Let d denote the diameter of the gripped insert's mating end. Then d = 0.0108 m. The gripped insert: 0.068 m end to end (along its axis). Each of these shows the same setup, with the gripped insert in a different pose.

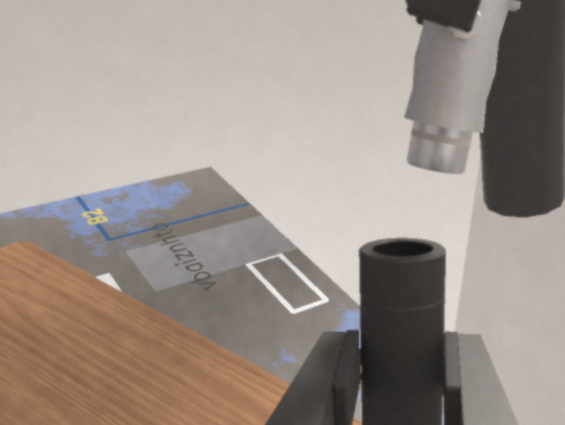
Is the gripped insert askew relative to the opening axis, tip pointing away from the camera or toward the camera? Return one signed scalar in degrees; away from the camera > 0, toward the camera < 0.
-1
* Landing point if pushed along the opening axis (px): [434, 242]

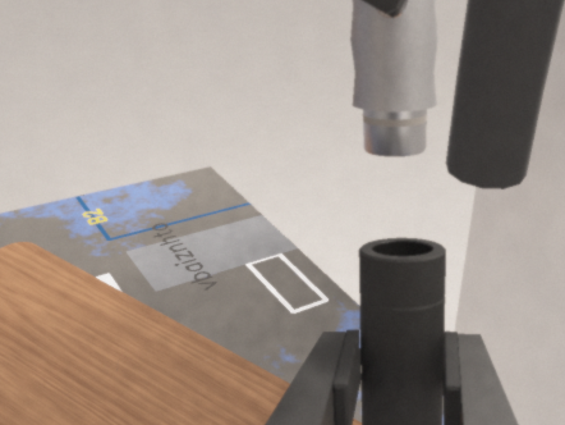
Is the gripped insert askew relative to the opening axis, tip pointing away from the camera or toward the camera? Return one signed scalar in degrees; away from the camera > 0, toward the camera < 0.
+5
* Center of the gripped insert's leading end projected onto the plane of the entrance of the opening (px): [395, 249]

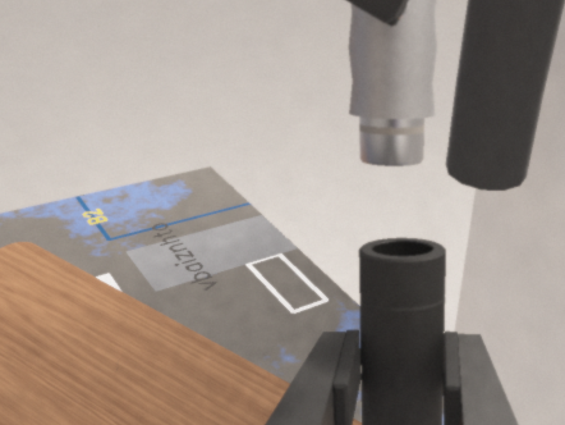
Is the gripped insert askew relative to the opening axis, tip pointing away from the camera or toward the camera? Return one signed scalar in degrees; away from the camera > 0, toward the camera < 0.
+1
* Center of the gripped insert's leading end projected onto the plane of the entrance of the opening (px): [391, 254]

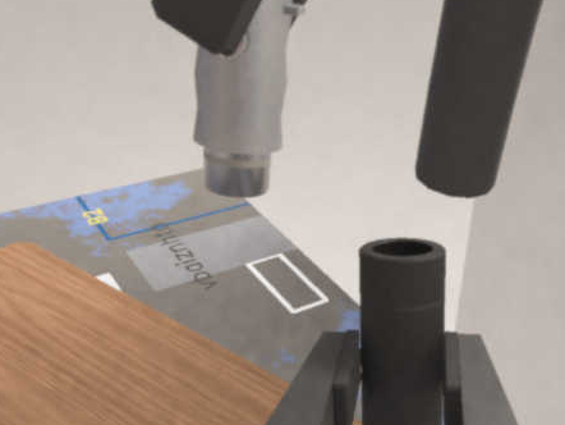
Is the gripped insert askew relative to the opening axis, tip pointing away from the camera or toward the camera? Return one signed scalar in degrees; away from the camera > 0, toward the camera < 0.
+7
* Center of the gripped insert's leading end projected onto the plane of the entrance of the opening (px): [241, 258]

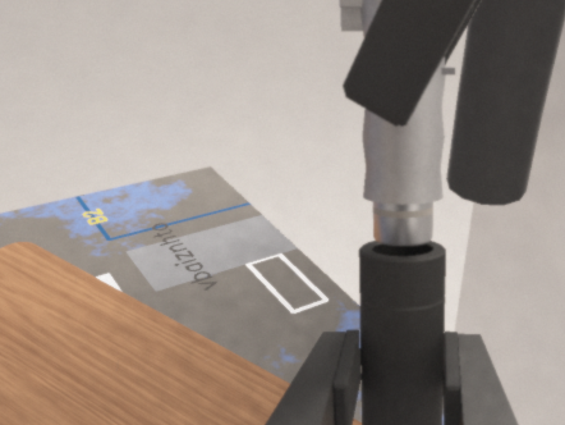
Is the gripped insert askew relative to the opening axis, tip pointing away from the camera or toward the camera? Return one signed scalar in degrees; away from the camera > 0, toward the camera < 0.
0
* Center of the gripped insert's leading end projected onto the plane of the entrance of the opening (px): [402, 247]

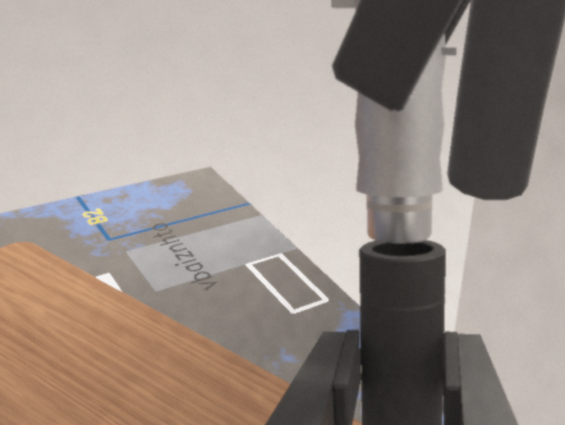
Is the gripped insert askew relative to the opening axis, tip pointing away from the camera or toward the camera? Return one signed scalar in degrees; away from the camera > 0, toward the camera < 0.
-1
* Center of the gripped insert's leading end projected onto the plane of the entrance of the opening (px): [399, 263]

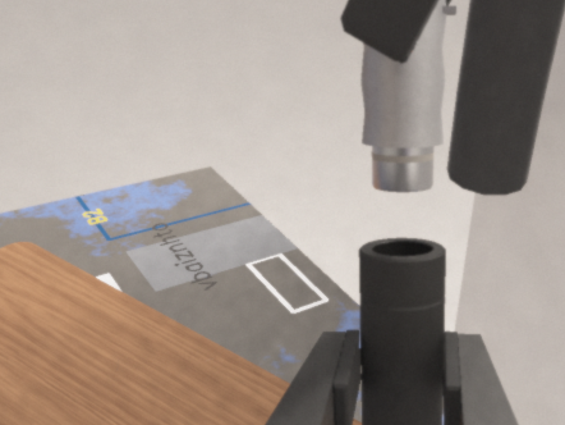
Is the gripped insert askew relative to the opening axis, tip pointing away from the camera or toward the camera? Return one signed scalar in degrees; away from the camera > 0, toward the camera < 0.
0
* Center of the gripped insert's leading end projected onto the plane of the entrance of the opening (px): [402, 247]

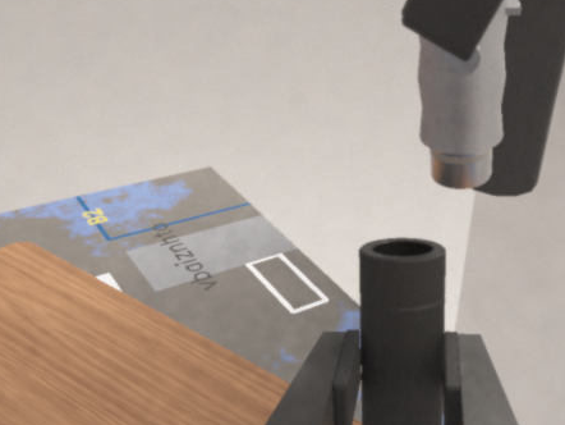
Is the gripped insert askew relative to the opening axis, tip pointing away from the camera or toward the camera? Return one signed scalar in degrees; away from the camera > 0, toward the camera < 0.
+20
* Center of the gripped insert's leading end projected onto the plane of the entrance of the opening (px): [458, 245]
